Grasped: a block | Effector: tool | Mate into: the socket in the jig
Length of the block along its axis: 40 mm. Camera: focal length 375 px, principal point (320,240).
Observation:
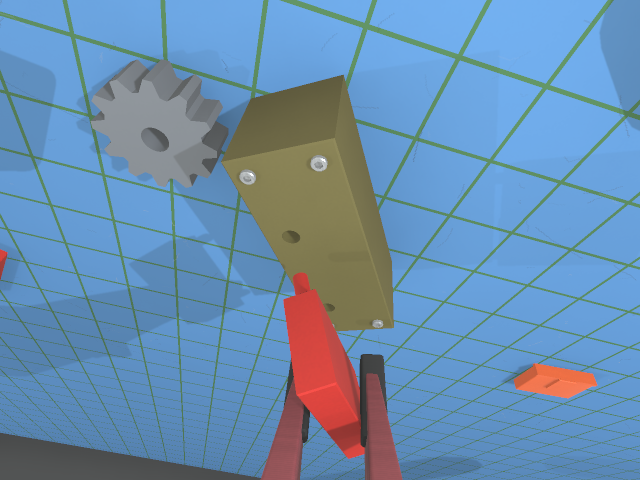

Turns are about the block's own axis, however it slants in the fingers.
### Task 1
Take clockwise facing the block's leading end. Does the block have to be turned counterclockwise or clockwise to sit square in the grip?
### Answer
counterclockwise
